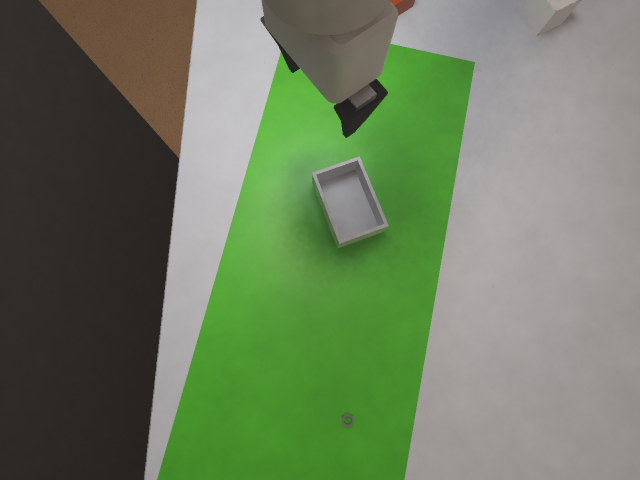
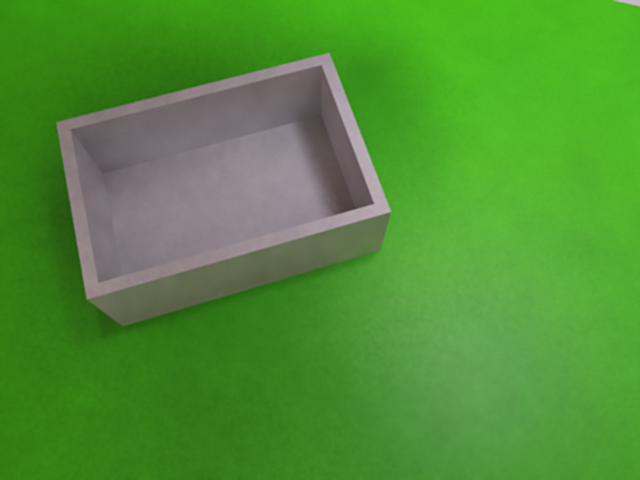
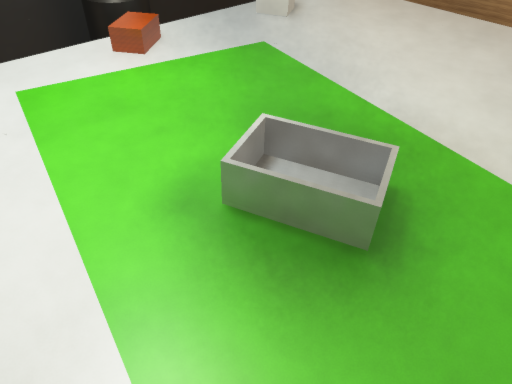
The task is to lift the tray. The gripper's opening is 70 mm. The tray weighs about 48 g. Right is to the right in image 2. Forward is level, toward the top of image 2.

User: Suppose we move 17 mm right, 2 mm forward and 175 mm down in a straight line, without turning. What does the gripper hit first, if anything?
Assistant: The tray
